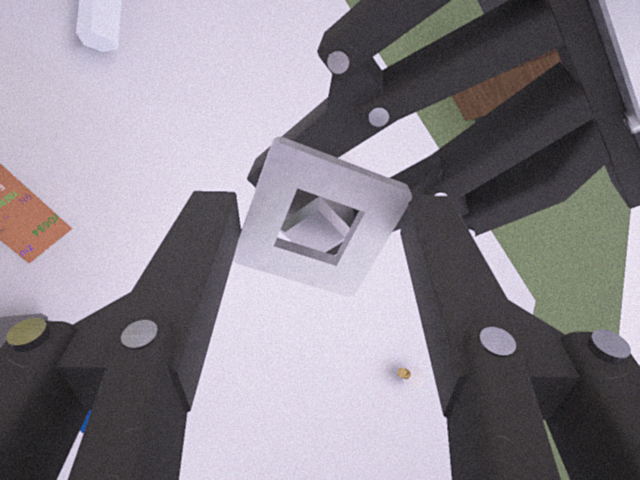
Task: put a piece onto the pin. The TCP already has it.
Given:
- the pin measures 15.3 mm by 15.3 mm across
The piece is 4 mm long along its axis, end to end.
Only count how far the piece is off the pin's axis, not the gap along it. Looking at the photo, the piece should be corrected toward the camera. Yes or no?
No
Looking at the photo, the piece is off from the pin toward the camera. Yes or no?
Yes
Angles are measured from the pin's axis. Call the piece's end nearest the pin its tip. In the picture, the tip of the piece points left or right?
left
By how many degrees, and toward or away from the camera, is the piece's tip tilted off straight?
5 degrees, away from the camera.
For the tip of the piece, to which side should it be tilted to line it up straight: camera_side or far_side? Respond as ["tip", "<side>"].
["tip", "camera_side"]
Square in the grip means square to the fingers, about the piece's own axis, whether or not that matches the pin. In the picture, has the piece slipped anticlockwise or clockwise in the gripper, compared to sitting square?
clockwise
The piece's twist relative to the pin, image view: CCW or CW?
CCW
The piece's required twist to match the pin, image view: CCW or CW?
CW
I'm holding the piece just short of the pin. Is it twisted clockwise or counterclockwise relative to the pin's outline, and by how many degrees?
Counterclockwise, 29 degrees.
